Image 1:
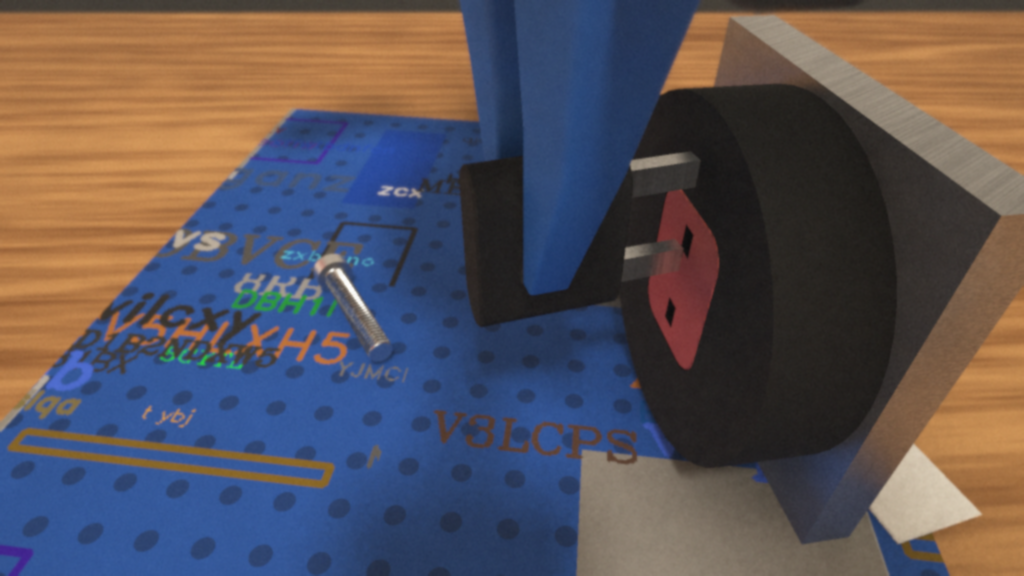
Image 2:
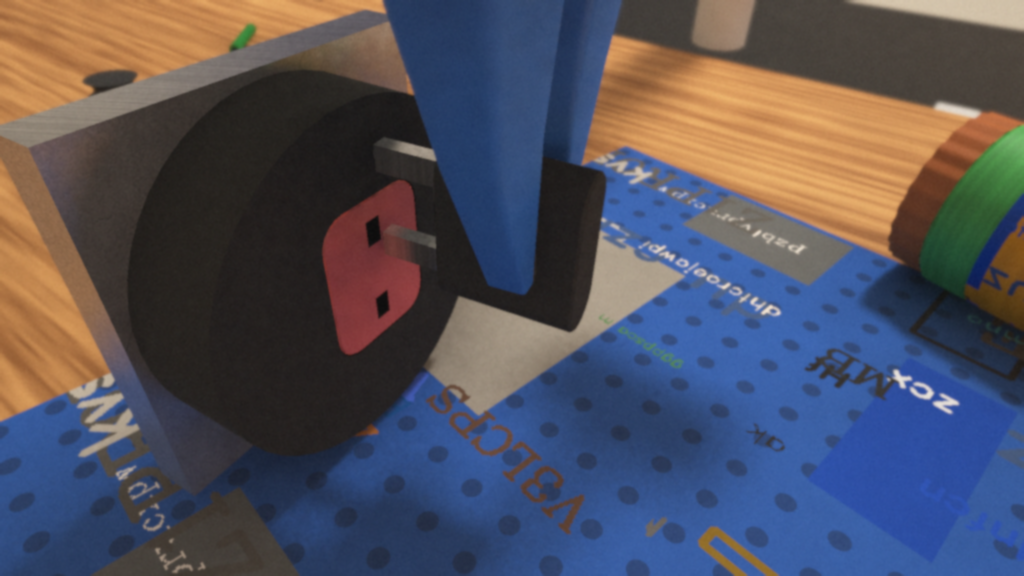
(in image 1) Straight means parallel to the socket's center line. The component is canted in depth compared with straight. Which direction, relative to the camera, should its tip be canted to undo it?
Toward the camera

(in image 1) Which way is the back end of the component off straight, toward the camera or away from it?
Toward the camera, by 4°.

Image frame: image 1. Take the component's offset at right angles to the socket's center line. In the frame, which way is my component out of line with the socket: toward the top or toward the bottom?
top

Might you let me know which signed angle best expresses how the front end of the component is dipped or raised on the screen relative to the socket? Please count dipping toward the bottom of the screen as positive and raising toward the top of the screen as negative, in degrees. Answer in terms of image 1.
-5°

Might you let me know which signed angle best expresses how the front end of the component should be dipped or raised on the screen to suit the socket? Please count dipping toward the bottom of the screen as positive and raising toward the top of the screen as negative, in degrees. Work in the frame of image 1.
+5°

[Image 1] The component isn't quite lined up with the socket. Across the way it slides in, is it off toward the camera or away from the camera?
toward

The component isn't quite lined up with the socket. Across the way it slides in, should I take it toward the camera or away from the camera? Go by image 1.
away

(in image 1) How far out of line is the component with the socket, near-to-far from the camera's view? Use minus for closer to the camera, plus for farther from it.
-13.4 mm
